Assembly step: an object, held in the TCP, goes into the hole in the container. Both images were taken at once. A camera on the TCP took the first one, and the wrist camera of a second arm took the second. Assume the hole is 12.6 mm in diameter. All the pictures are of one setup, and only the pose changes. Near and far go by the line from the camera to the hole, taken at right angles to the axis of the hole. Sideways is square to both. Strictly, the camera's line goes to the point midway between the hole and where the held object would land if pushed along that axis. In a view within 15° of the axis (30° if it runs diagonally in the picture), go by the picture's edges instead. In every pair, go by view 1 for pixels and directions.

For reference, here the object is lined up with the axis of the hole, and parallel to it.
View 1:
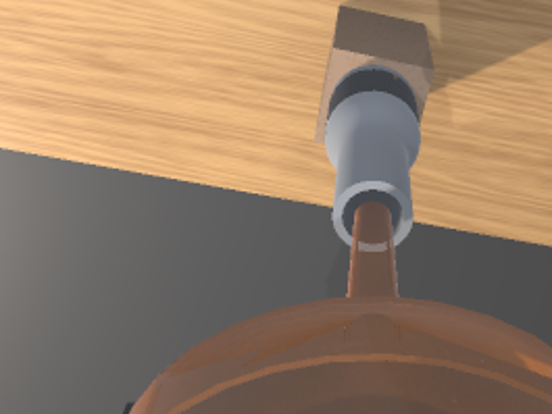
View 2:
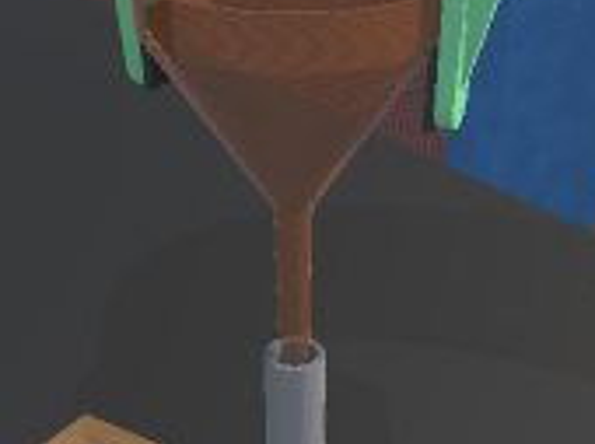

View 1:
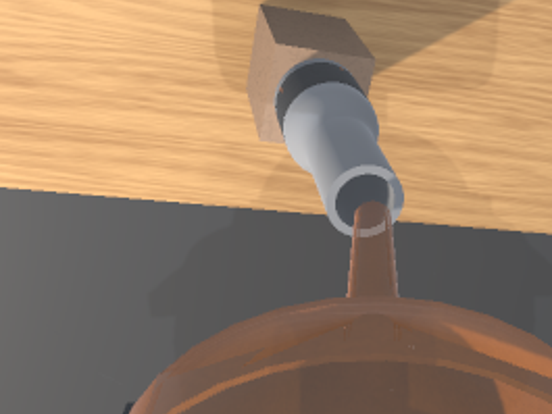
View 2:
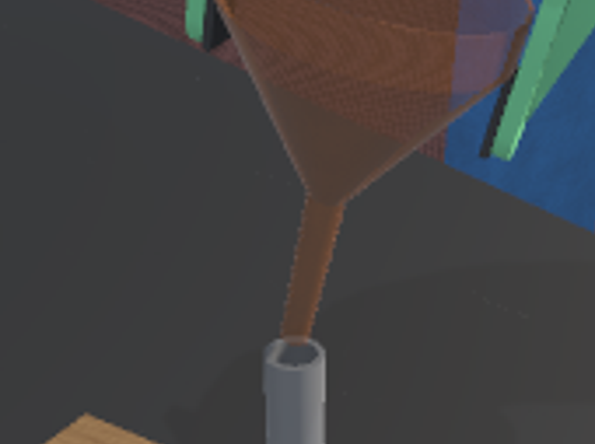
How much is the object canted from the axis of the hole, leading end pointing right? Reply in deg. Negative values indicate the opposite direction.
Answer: 11
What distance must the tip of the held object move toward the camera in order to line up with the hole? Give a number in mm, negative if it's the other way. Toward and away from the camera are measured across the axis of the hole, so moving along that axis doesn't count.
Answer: 2
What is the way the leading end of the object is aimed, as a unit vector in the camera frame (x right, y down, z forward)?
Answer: [0.00, -0.47, 0.88]
